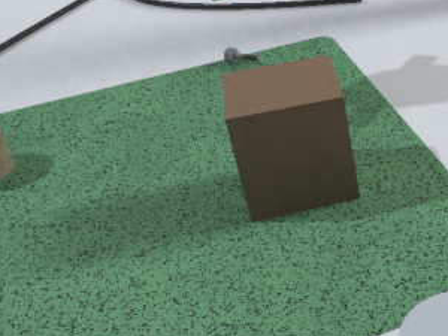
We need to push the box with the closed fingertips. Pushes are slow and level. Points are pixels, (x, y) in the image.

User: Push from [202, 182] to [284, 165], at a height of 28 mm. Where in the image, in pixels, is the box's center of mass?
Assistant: [291, 136]

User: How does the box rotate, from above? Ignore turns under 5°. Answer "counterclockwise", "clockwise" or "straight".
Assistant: counterclockwise
